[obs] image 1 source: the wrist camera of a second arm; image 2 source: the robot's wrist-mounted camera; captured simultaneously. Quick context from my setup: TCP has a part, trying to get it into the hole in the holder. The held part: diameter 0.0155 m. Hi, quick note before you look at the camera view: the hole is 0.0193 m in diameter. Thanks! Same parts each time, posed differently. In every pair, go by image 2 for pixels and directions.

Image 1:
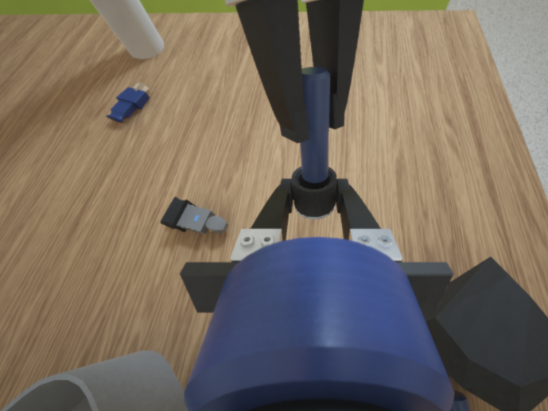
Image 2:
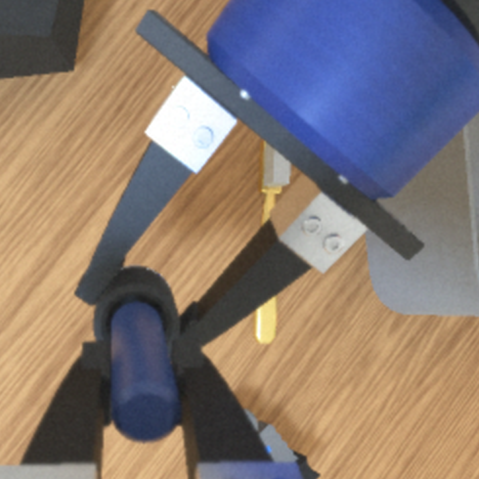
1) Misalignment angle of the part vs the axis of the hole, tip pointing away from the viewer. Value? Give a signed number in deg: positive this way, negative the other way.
0
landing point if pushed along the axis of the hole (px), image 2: (136, 323)
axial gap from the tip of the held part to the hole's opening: 0 mm

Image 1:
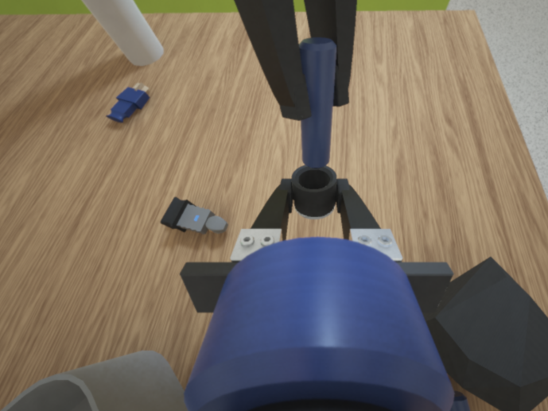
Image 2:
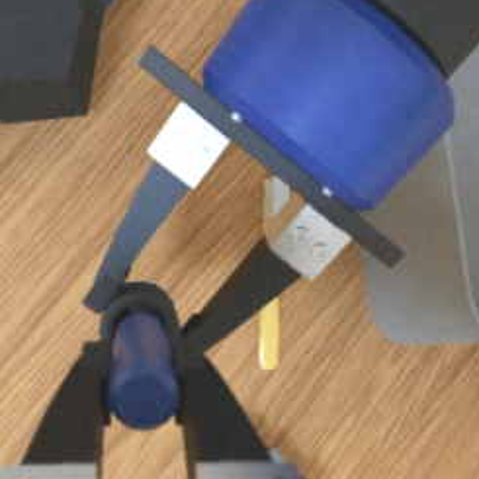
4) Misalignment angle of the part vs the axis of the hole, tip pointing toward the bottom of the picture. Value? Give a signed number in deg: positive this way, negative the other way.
2
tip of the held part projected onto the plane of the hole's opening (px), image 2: (139, 327)
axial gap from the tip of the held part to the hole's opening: 12 mm

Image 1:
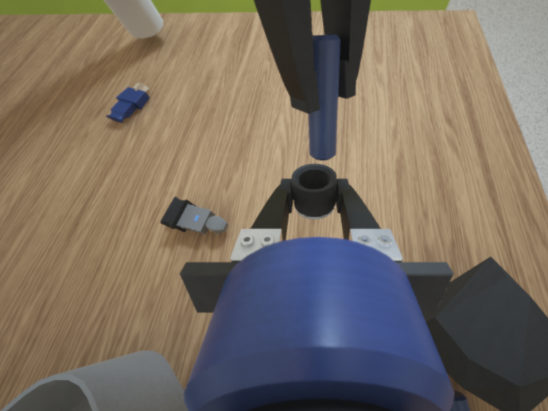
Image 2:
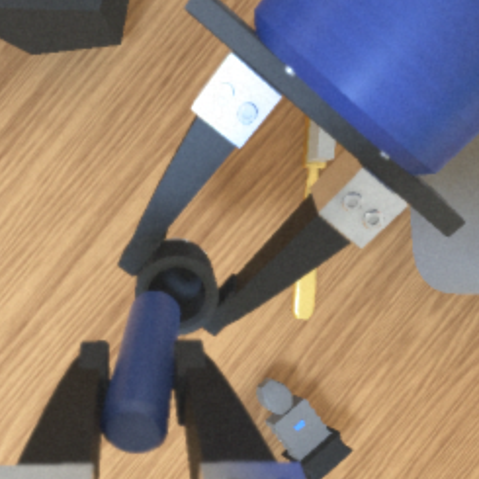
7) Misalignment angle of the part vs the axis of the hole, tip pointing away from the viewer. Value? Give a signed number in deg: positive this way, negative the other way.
-6
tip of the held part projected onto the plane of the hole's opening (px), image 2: (155, 298)
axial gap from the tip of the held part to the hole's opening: 12 mm

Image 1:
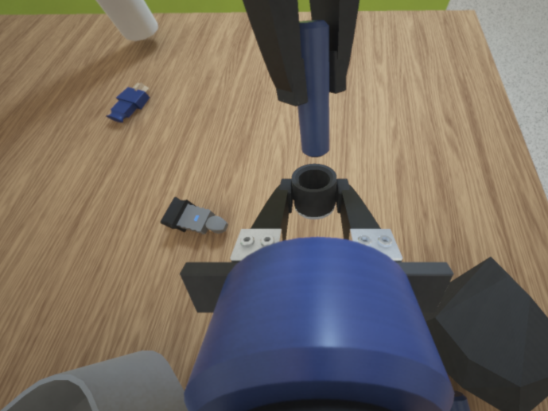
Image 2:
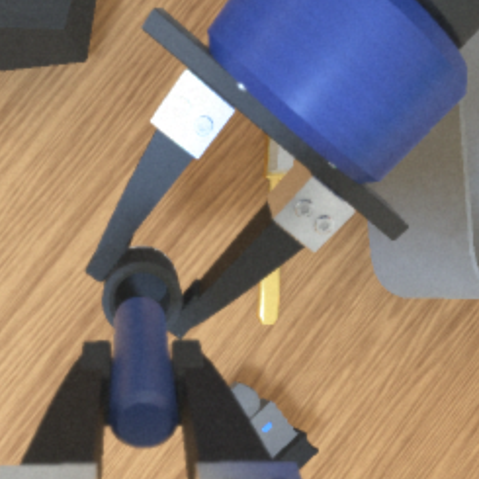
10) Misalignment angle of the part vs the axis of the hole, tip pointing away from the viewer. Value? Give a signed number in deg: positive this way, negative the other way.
-3
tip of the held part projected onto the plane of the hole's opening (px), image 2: (139, 299)
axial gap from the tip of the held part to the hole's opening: 18 mm

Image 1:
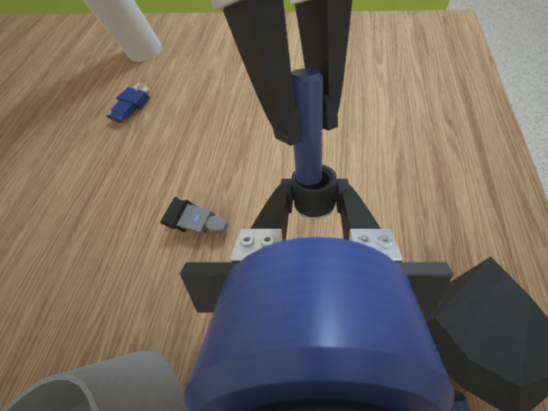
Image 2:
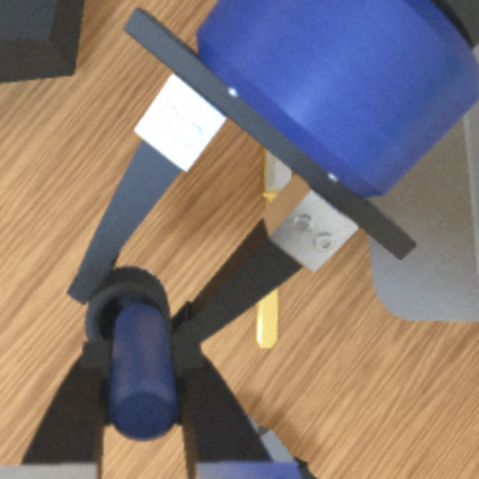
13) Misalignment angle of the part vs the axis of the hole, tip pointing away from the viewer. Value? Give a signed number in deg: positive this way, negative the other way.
0
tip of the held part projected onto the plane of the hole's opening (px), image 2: (139, 325)
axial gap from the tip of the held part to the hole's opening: 0 mm
